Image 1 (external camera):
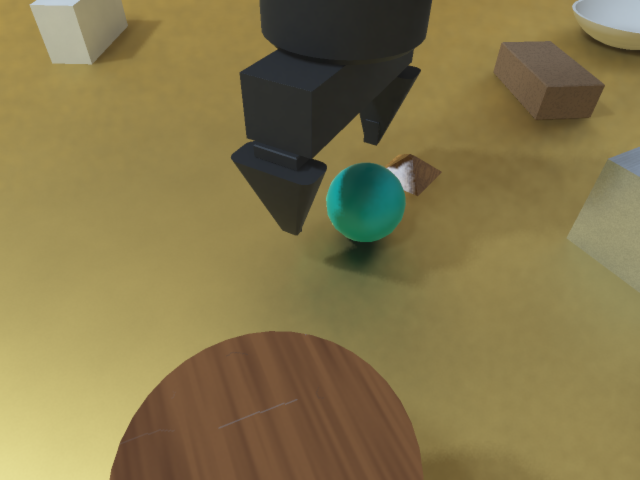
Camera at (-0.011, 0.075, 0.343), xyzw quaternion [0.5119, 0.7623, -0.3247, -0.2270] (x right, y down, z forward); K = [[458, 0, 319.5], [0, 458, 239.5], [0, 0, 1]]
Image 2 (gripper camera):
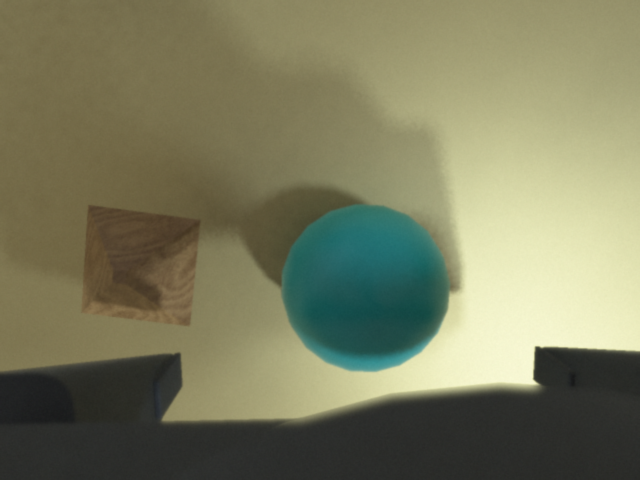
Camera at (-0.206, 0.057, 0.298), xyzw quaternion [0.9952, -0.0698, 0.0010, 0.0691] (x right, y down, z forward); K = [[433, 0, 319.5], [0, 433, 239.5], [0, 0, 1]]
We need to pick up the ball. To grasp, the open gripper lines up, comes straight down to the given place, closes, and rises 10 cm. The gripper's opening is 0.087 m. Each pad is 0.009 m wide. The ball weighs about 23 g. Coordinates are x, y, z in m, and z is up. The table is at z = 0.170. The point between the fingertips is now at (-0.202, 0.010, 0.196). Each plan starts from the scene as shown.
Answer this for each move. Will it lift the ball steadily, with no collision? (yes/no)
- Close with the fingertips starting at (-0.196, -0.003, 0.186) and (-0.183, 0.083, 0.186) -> yes
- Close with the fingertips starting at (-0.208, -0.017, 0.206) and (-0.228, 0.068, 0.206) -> no
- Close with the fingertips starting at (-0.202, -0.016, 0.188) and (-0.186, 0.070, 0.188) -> yes
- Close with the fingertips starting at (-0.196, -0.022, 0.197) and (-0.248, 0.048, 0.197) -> no
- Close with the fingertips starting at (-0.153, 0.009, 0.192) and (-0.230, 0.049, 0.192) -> yes
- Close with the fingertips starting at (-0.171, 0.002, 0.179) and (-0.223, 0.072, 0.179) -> yes
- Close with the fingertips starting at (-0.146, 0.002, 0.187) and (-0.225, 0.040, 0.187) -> yes
